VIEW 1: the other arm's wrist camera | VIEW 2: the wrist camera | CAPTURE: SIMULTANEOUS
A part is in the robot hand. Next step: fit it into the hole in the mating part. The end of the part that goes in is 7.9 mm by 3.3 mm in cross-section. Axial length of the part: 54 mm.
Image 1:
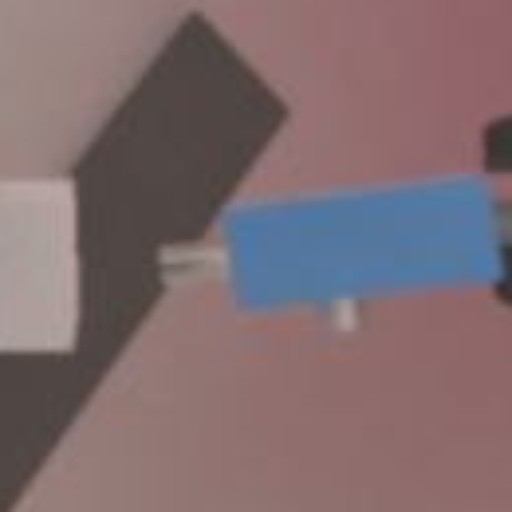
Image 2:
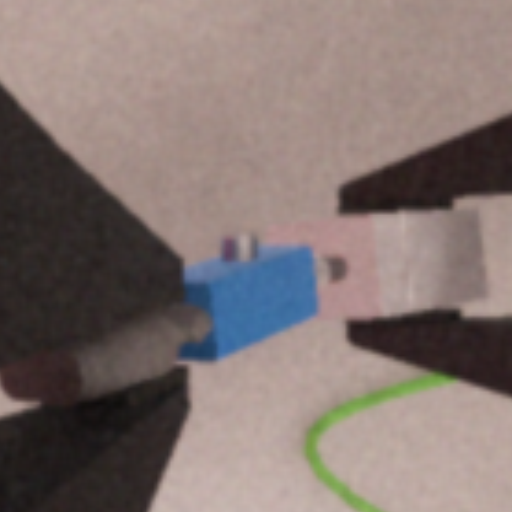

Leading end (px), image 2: [306, 271]
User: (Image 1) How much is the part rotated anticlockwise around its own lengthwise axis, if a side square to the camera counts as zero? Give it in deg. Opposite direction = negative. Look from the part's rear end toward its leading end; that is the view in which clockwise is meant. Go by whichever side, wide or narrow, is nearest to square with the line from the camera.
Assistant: +5.3
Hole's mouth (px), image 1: [72, 259]
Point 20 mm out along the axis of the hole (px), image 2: [235, 279]
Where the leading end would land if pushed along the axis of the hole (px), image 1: [71, 266]
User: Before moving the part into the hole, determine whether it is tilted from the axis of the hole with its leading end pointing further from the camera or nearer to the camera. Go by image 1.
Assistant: Further
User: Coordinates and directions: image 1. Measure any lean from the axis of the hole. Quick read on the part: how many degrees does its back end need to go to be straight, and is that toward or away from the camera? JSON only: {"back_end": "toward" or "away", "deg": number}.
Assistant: {"back_end": "away", "deg": 6.2}
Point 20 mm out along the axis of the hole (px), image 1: [270, 256]
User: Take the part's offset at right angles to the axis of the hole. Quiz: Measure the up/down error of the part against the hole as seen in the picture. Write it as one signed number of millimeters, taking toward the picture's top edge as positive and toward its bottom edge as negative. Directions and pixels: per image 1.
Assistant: -0.8 mm
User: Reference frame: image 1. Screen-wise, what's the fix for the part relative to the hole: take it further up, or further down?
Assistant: Take it further up on the screen.
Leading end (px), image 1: [163, 265]
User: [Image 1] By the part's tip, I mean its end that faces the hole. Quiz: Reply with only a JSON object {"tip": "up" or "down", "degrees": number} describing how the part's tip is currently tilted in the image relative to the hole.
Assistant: {"tip": "down", "degrees": 6.6}
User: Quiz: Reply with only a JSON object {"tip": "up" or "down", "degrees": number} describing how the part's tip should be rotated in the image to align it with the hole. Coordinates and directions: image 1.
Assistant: {"tip": "up", "degrees": 6.6}
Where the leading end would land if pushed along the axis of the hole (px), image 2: [343, 267]
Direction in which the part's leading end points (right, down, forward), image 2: [0.57, -0.11, 0.82]
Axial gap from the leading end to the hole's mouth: 9.1 mm
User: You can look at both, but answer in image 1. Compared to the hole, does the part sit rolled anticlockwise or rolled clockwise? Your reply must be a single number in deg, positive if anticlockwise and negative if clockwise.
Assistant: -4.7
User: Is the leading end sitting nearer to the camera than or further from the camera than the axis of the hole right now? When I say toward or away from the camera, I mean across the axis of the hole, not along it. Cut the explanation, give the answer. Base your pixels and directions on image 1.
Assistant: Nearer
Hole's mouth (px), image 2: [322, 269]
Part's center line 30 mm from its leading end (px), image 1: [481, 225]
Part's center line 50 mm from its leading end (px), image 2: [67, 364]
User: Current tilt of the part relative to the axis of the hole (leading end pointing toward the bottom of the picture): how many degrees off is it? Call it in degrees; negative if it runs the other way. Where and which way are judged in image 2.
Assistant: -7.7
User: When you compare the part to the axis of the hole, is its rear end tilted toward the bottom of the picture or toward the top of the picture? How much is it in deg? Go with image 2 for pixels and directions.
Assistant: Down, 7.7 degrees
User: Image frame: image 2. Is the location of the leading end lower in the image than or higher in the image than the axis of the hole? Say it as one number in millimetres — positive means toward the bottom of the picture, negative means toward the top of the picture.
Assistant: 0.0
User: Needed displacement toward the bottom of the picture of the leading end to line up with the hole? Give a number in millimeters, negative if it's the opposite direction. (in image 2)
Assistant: 0.0
